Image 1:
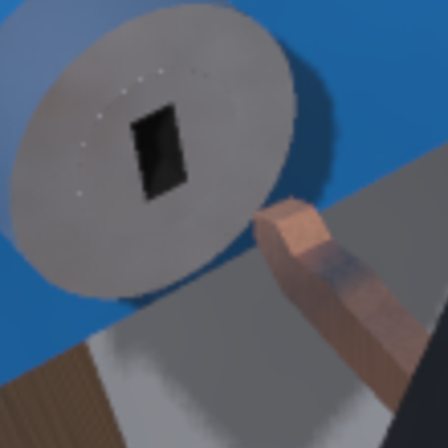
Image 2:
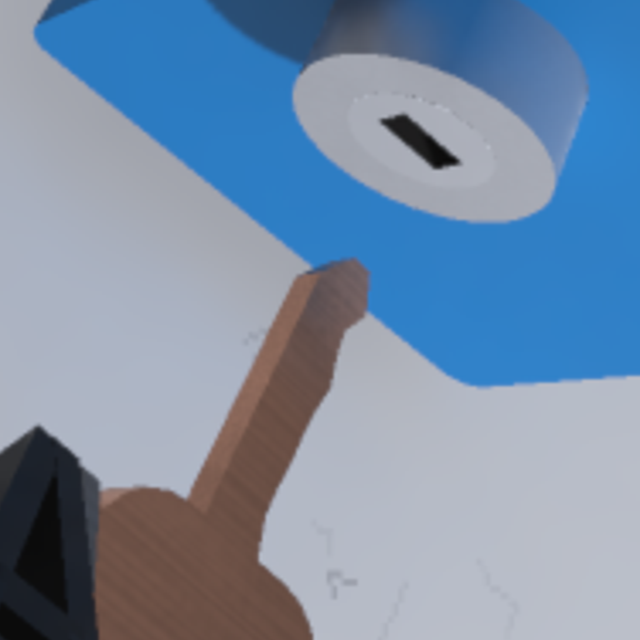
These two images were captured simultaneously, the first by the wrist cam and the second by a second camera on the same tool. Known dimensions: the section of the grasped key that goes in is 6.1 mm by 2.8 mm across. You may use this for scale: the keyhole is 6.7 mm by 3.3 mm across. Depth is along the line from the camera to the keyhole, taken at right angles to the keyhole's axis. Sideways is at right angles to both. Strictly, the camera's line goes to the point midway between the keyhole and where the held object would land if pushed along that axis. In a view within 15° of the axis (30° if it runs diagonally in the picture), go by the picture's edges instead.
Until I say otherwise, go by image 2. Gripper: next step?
Tilt the grasped key's back end 4° to the far side, pivoting on its tip. Twist it 3° counterclockwise, as seen from its back end. Shift the grasped key 1.2 mm right and 1.7 mm to the near side. Then guide it straight in.
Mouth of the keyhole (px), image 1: [159, 152]
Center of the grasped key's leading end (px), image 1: [272, 217]
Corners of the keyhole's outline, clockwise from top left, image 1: [129, 122], [173, 101], [187, 181], [145, 203]
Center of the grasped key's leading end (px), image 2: [349, 267]
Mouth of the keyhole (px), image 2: [420, 141]
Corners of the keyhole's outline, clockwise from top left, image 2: [377, 120], [405, 112], [463, 163], [435, 169]
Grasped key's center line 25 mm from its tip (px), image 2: [207, 570]
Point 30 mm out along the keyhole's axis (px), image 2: [270, 493]
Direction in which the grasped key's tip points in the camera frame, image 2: [0.42, -0.68, 0.60]
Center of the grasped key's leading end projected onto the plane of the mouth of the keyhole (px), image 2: [402, 145]
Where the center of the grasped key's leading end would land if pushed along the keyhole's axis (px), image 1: [186, 140]

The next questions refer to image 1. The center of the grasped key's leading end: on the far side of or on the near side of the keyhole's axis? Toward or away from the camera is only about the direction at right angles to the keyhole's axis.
Far side

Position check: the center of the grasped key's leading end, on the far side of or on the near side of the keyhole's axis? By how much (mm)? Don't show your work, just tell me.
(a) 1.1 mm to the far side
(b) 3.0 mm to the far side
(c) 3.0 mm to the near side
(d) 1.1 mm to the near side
a

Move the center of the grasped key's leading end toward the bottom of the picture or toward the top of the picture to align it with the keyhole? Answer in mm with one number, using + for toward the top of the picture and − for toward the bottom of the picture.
-1.8

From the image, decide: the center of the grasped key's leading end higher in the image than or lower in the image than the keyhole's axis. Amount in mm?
Higher, 1.8 mm
